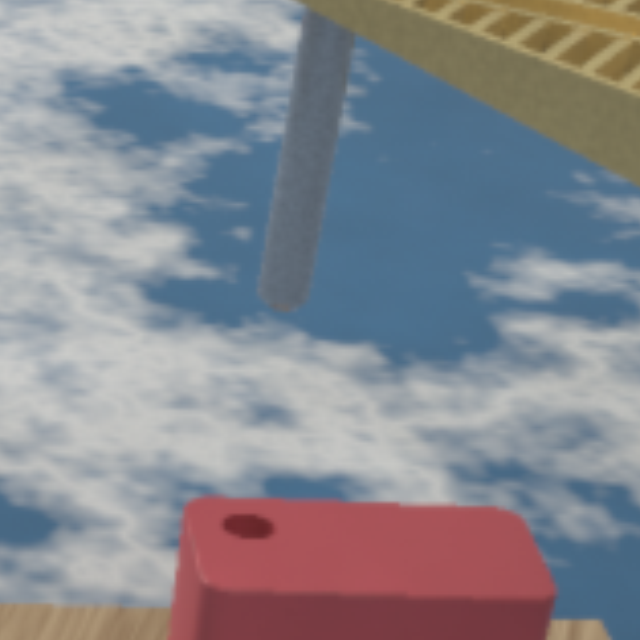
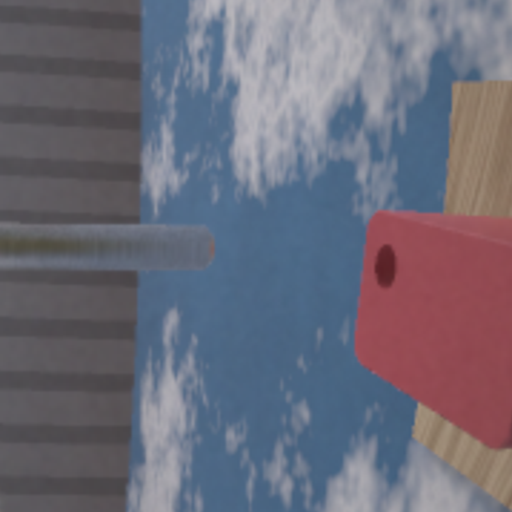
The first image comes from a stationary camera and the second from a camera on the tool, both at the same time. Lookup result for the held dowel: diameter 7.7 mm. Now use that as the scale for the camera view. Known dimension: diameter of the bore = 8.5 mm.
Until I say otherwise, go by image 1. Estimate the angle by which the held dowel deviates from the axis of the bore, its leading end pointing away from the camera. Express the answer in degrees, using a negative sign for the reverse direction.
1

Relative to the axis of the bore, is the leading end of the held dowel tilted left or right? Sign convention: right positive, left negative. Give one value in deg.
-2

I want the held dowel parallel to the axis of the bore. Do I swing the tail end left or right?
Left

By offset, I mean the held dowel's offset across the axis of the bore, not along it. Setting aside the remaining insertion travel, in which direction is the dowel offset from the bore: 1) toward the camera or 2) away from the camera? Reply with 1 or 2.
2

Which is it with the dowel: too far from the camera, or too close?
Too far from the camera, 3 mm.

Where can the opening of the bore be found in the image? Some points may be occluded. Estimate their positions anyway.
(248, 526)

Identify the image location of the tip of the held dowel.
(281, 303)

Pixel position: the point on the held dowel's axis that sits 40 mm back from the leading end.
(328, 34)

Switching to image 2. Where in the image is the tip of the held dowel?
(210, 247)

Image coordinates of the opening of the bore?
(385, 266)

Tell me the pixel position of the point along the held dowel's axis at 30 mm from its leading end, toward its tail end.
(39, 246)

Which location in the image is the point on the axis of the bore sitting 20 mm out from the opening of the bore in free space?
(290, 263)

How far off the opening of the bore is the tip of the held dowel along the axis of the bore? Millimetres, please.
36 mm

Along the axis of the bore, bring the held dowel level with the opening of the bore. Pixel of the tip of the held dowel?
(388, 254)

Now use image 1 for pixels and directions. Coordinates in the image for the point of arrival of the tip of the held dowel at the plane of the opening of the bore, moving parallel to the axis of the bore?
(251, 519)

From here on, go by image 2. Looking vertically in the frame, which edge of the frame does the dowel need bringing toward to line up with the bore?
The bottom edge

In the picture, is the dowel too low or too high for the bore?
It's too high in the picture.
